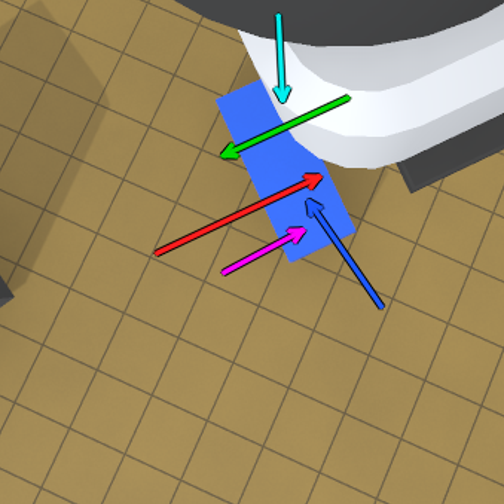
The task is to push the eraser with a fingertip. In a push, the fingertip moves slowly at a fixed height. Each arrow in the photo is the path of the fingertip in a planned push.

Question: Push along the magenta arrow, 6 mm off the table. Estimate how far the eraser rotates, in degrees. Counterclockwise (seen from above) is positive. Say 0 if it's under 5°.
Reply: 15

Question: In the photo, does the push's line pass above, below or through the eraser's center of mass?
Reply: Below it

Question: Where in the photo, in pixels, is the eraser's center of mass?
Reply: [286, 167]

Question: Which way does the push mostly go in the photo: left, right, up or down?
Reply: right
